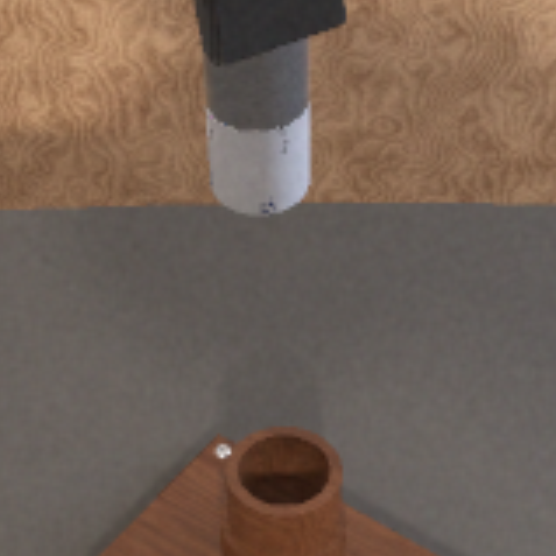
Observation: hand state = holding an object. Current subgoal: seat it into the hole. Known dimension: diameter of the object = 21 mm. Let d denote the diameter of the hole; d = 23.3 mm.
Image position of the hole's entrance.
(284, 469)
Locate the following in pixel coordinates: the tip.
(259, 181)
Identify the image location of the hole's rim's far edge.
(283, 435)
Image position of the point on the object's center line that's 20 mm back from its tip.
(257, 111)
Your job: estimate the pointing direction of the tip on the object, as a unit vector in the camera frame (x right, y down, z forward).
[0.05, 0.51, 0.86]
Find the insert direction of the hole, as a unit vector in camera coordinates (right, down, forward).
[0.03, 0.61, 0.80]
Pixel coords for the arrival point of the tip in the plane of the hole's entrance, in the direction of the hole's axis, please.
(262, 438)
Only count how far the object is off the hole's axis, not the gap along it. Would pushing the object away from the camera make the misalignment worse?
Yes
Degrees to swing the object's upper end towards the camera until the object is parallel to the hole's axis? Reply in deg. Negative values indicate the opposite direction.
-7
